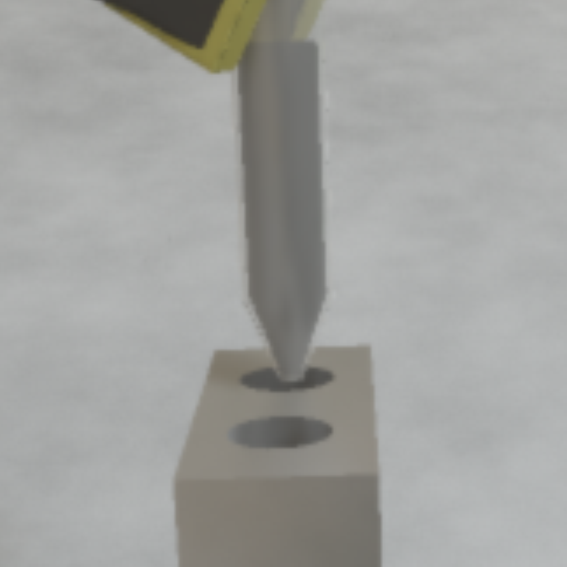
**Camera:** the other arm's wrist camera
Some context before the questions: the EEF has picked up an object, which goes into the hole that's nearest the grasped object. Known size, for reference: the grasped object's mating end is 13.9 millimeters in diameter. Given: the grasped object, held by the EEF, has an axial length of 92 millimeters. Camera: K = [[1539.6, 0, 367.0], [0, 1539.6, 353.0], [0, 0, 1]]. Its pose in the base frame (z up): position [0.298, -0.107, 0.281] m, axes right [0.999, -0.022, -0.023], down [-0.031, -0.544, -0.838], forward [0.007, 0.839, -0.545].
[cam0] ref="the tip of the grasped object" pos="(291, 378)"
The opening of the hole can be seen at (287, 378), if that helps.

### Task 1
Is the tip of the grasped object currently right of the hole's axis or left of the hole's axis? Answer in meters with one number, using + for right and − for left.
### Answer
0.0006
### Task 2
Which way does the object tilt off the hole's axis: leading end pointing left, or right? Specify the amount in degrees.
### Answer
0°
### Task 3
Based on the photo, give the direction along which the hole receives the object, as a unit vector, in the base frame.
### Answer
[0.00, -0.31, -0.95]
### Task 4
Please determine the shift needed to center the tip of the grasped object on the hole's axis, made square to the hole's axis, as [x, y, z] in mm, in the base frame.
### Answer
[-0.8, 4.6, -1.5]
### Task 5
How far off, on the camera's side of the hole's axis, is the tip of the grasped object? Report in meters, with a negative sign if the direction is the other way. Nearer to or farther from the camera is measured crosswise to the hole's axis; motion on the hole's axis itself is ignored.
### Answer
0.0049
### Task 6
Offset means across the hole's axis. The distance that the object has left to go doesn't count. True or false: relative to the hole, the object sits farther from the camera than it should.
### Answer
False
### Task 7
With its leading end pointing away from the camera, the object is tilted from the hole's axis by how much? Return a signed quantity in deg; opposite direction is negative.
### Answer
0
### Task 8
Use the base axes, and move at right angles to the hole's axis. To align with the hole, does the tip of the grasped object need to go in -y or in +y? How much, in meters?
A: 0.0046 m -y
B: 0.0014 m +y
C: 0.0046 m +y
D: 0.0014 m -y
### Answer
C
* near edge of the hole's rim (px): (287, 391)
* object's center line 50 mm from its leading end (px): (277, 47)
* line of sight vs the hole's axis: 74°
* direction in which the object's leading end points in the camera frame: [0.03, 0.97, 0.26]
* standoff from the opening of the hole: 0.0013 m
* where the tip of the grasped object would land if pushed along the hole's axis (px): (291, 386)
